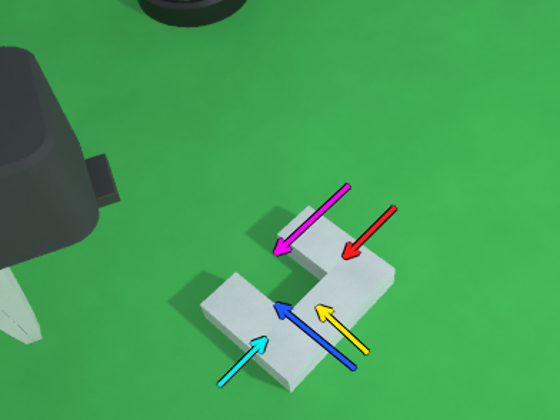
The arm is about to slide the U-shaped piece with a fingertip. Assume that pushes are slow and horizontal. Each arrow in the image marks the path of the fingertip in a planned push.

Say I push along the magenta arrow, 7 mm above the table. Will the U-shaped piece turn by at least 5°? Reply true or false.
true
